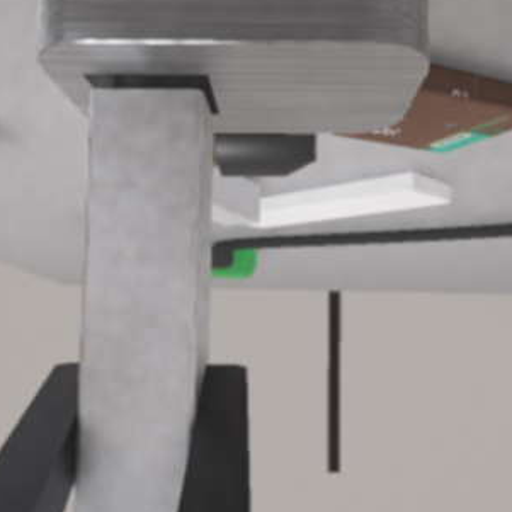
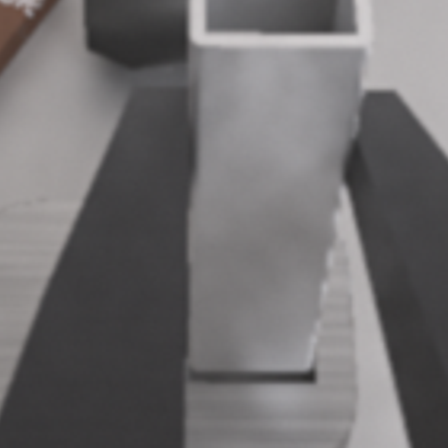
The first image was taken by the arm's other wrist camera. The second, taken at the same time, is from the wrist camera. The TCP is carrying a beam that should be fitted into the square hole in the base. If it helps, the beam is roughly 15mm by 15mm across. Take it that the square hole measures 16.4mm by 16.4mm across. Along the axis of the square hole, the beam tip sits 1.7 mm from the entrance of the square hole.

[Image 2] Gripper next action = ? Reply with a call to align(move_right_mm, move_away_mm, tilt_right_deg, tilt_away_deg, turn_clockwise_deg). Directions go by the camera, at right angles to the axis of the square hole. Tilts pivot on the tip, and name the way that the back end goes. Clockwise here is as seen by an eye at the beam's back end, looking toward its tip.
align(-0.1, -0.2, 0, 0, 0)
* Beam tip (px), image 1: (156, 108)
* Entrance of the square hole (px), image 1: (156, 96)
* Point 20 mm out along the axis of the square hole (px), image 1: (152, 235)
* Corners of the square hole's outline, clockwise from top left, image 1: (82, 73), (207, 74), (220, 115), (113, 114)
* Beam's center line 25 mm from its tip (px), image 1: (150, 283)
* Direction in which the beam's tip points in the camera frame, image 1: [0.01, -0.99, 0.11]
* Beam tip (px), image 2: (249, 314)
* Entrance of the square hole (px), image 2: (248, 321)
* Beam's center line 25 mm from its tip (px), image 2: (258, 213)
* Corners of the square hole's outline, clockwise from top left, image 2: (184, 263), (310, 264), (316, 383), (182, 383)
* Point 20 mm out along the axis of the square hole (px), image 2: (255, 244)
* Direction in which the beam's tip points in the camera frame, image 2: [-0.02, 0.60, 0.80]
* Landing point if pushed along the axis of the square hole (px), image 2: (249, 320)
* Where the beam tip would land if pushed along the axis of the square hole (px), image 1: (156, 96)
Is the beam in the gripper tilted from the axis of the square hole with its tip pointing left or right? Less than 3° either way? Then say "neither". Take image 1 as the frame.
neither
